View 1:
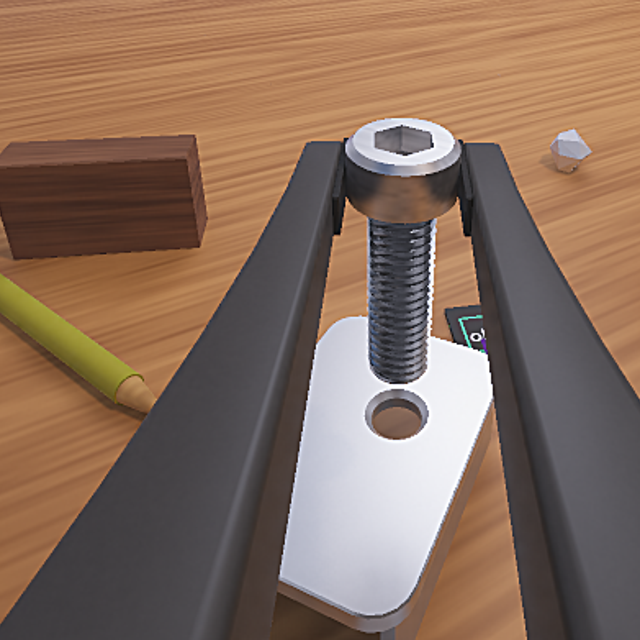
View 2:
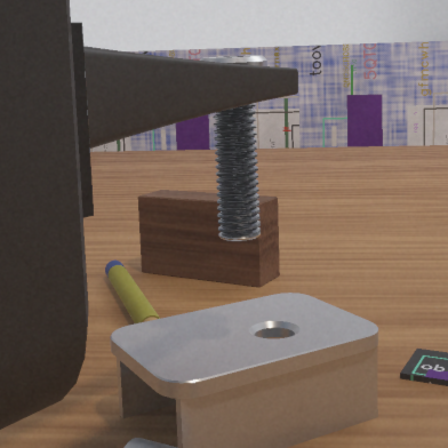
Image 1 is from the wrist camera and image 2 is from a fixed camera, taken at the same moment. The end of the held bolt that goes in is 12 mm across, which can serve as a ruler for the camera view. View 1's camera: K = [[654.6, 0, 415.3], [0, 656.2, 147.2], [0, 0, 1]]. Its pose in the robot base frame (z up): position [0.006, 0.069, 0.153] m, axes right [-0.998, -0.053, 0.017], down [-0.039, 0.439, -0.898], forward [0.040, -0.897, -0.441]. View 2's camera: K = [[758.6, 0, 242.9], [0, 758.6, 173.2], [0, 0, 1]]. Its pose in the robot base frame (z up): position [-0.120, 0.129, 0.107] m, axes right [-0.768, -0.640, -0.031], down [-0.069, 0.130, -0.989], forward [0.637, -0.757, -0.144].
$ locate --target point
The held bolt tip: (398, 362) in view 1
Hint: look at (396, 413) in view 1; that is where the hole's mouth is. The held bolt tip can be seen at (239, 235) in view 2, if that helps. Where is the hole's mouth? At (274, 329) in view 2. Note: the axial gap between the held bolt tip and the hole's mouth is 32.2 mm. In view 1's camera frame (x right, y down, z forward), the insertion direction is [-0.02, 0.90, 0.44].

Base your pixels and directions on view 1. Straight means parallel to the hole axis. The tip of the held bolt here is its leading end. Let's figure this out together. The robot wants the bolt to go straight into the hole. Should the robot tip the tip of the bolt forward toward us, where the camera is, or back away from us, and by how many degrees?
Forward toward us, 2.0 degrees.
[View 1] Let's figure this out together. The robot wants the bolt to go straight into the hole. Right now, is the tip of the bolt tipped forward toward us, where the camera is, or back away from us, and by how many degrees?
Back away from us, 2.0 degrees.
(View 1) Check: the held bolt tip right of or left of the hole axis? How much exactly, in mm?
Right, 0.3 mm
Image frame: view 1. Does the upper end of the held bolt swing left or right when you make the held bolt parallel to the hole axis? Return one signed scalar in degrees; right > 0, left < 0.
-0.7
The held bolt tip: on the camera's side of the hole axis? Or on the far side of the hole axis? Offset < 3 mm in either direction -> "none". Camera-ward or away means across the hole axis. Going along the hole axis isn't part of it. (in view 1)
Camera's side
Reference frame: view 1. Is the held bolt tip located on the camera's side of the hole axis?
Yes
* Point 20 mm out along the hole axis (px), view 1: (397, 349)
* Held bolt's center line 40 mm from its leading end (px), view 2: (233, 90)
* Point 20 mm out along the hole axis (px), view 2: (272, 264)
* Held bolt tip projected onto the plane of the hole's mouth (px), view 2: (243, 347)
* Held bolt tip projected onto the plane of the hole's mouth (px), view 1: (397, 474)
